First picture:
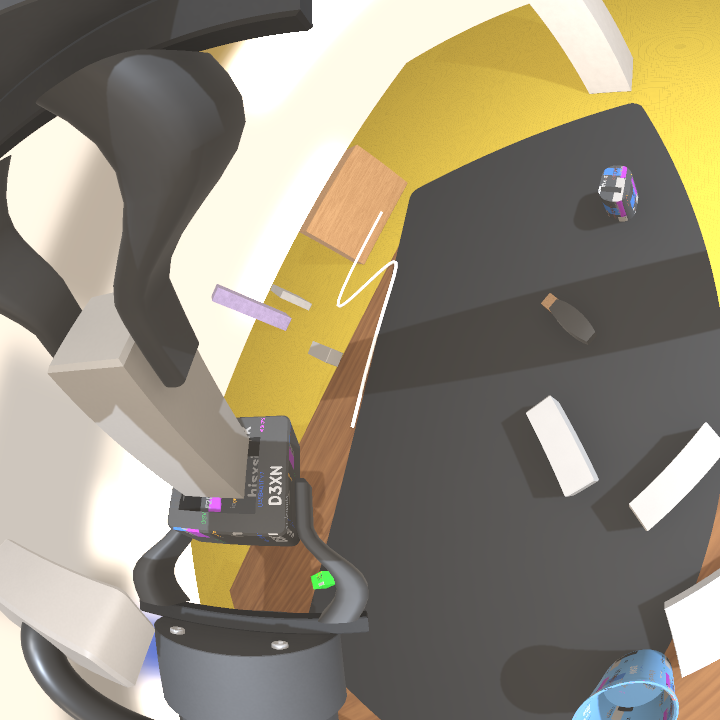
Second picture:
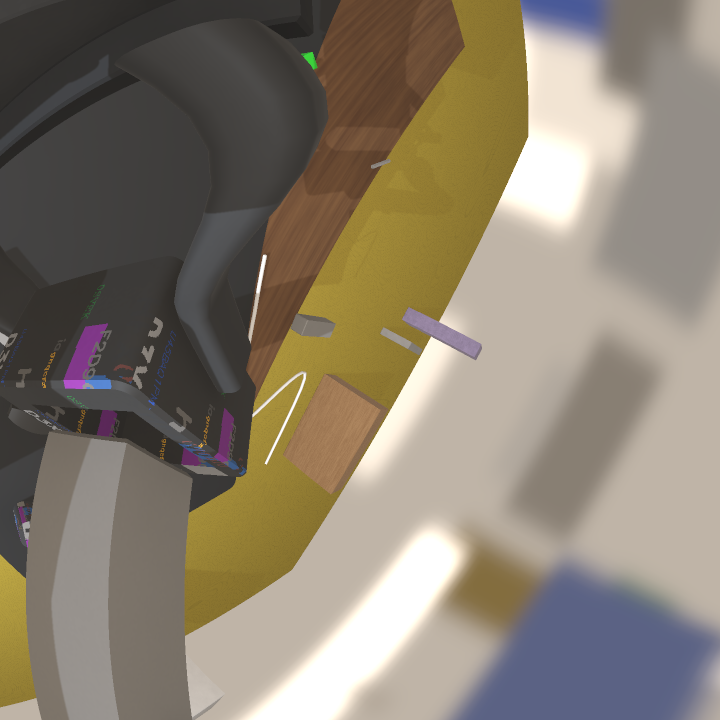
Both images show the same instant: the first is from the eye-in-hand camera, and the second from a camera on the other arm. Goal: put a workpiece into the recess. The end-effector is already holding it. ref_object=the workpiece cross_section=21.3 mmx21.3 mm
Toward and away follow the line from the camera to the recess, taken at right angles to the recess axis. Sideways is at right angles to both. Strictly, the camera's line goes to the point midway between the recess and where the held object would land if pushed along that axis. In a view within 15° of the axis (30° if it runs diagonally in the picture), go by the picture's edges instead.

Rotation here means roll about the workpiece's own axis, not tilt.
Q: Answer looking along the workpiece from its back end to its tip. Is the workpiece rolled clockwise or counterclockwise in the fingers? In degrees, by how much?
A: Counterclockwise, 3°
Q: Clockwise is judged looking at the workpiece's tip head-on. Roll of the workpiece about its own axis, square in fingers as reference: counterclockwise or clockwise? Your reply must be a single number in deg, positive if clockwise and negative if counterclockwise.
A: 3
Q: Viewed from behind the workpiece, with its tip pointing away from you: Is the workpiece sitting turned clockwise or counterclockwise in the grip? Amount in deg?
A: Counterclockwise, 3°
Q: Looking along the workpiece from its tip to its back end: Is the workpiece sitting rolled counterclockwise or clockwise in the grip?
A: Clockwise
